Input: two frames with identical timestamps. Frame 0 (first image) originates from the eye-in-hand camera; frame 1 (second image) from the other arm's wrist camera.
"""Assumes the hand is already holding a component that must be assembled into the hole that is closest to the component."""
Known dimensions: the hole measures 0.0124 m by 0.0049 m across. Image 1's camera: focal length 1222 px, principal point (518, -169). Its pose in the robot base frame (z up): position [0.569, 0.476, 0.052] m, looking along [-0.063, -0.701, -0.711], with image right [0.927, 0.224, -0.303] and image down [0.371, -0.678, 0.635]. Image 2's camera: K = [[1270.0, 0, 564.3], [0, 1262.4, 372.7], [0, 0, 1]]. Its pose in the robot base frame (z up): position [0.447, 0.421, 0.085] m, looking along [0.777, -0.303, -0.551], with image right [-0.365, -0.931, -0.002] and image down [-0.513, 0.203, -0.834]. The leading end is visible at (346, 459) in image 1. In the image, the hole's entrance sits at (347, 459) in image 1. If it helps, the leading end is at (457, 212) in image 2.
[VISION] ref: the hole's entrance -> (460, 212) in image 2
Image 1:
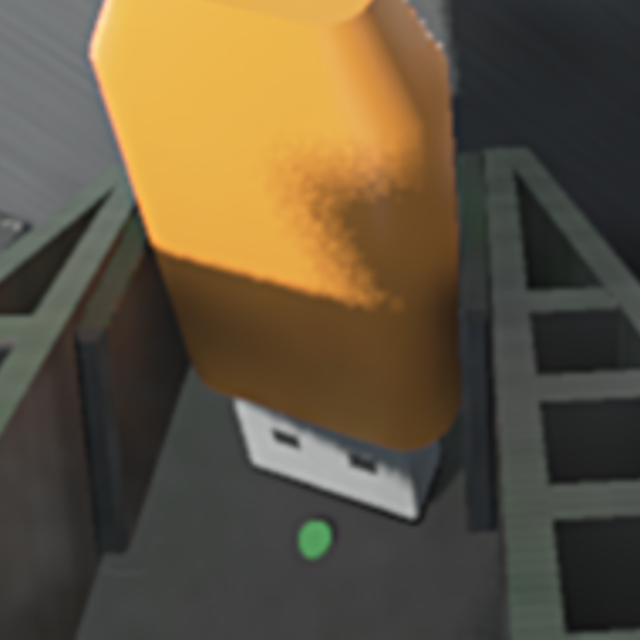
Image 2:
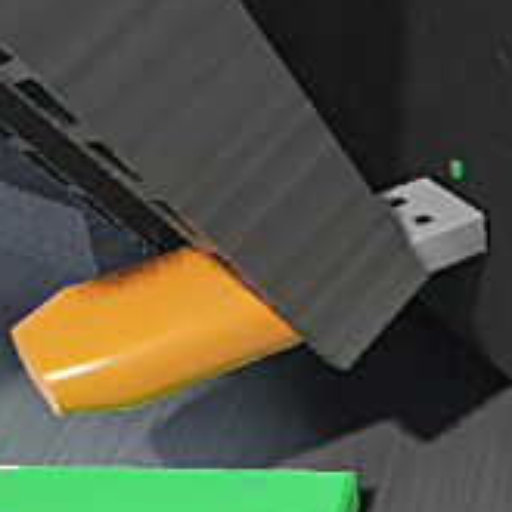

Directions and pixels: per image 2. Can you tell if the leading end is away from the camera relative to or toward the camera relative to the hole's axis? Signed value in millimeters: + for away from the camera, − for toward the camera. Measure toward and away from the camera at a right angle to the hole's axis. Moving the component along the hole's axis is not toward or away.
0
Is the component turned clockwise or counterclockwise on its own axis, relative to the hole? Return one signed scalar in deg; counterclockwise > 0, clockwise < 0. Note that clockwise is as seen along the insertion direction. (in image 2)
0
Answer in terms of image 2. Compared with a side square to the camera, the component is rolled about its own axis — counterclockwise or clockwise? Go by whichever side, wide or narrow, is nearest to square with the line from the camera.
Clockwise
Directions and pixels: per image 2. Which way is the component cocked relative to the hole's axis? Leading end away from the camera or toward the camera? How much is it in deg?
0°
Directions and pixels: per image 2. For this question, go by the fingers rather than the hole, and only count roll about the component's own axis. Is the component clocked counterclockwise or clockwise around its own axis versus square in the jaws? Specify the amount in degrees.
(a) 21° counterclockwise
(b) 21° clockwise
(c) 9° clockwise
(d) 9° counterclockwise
b
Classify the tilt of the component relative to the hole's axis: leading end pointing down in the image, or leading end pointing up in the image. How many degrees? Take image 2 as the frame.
4° up
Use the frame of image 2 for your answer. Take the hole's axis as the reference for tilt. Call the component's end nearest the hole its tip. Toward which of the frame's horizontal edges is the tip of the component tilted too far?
Toward the top edge
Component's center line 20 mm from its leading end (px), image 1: (315, 296)
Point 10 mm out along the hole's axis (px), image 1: (335, 395)
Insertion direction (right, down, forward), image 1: [-0.02, 0.74, 0.67]
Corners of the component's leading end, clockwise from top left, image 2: (426, 175), (485, 213), (489, 250), (430, 211)
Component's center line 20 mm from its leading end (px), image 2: (292, 274)
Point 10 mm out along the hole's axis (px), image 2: (379, 236)
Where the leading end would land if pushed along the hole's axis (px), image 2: (460, 211)
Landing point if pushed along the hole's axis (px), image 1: (347, 461)
